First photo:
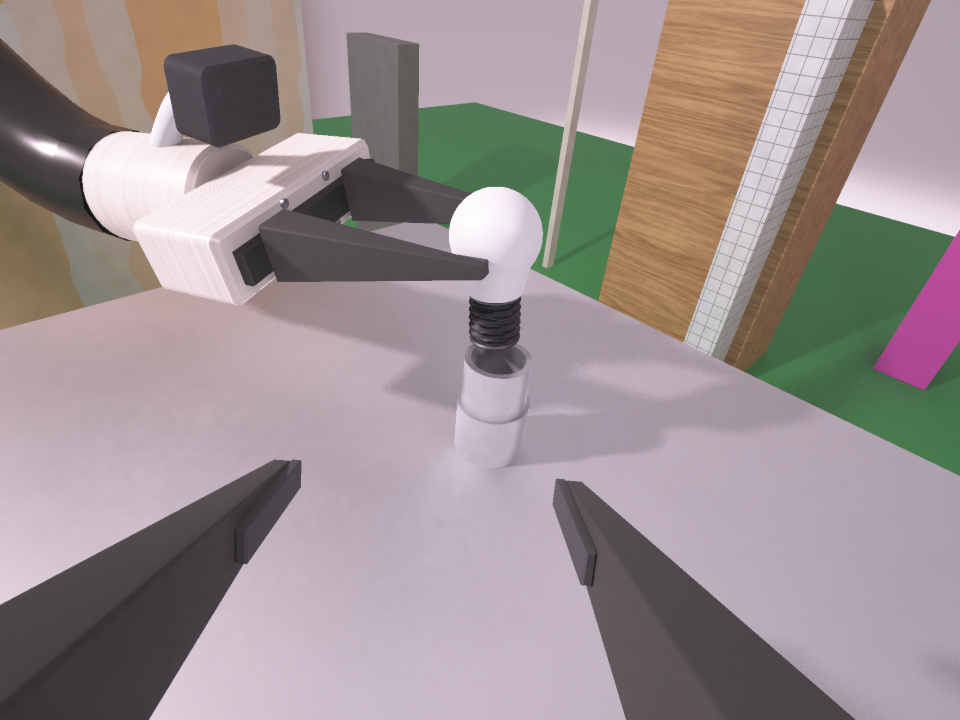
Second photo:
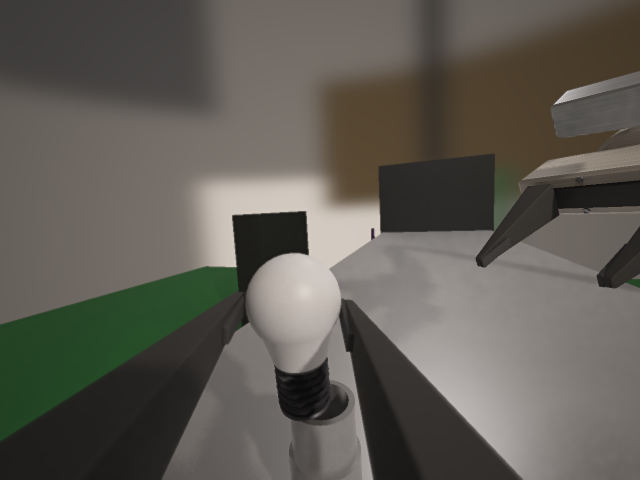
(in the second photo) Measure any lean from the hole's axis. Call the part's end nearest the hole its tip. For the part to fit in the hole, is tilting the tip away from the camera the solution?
No
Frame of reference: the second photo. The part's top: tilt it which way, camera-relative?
Away from the camera.
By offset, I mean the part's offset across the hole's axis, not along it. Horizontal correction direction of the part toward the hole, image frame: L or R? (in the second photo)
R
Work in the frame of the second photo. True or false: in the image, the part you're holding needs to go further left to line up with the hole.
False
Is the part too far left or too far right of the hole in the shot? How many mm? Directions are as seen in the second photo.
Left, 8 mm
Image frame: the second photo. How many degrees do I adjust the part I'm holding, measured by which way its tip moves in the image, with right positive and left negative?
-2°
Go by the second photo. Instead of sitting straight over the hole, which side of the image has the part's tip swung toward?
Right
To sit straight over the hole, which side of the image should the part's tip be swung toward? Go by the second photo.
Left
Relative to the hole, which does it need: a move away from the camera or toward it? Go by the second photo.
away
